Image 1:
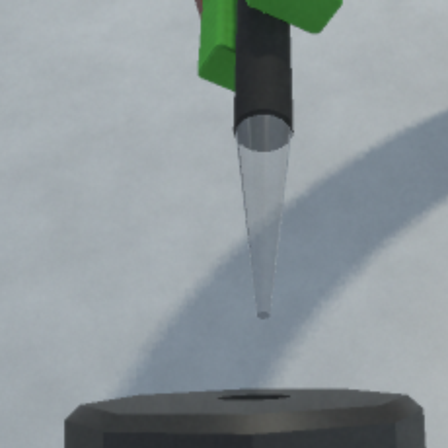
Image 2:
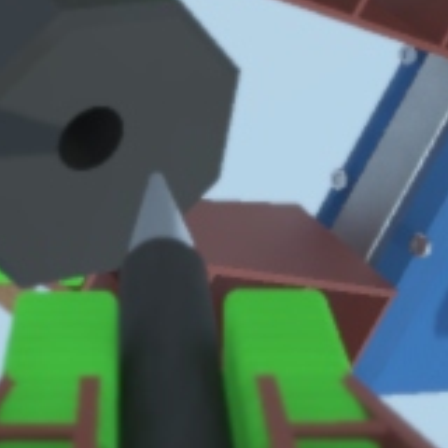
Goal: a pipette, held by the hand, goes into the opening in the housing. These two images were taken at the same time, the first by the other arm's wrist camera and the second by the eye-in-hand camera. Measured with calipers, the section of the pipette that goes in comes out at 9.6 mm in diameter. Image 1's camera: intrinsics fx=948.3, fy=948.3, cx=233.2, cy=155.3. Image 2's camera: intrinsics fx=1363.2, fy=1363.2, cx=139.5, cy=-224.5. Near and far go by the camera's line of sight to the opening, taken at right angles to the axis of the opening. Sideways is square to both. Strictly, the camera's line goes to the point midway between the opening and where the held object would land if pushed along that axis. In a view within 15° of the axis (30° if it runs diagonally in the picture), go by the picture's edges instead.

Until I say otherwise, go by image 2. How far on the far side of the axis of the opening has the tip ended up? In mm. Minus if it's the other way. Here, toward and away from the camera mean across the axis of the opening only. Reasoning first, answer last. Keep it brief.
Image 2: tip at [156, 179], opening at [91, 138]
Image 1: tip at [263, 315], opening at [254, 397]
Let g be the gap along the axis, d the offset away from image 2's camera, and s the offset to the right in image 2
s ≈ 3.4 mm
In image 2 it looks 10.5 mm out along the axis: 0.68 g + 0.73 d - 0.01 s = 10.5
In image 1 it looks 11.4 mm out along the axis: 1.0 g - 0.07 d - 0.03 s = 11.4
Solving: g = 11.7 mm, d = 3.5 mm
Final answer: 3.5
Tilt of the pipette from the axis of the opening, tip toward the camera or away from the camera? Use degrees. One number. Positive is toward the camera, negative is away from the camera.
-32
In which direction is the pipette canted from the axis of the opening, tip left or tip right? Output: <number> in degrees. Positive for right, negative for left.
11
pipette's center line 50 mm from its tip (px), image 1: [263, 84]
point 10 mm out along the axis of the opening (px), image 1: [251, 328]
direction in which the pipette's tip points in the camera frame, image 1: [-0.02, 0.72, -0.69]
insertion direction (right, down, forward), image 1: [0.03, 0.98, -0.18]
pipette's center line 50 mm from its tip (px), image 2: [166, 324]
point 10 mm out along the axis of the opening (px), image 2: [122, 175]
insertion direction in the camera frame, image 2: [-0.47, -0.31, 0.82]
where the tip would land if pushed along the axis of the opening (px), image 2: [118, 135]
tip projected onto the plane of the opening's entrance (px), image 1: [266, 399]
